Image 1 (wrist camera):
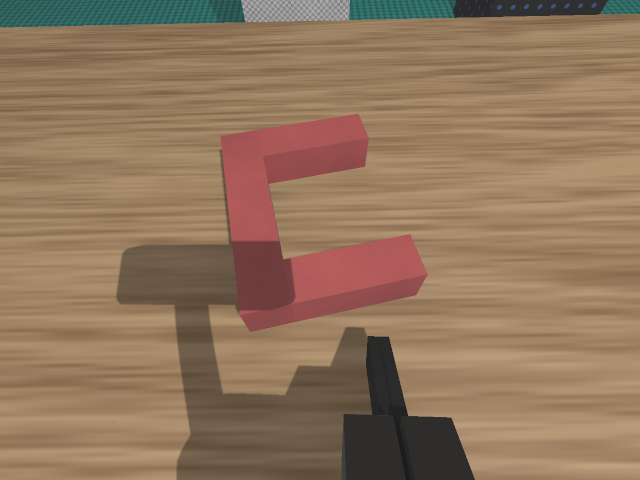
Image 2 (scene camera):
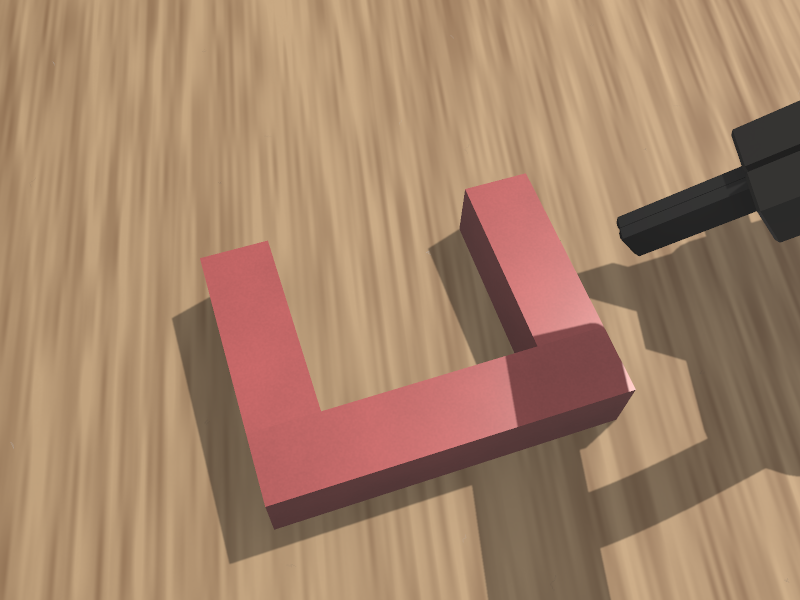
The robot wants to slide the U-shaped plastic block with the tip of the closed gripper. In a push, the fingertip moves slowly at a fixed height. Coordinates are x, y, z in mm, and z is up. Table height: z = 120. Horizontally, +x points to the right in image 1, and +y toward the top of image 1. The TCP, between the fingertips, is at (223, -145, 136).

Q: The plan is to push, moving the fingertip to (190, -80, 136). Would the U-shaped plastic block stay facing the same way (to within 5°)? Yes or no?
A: Yes

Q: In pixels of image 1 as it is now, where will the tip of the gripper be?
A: (300, 220)

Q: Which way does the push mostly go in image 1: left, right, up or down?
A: up
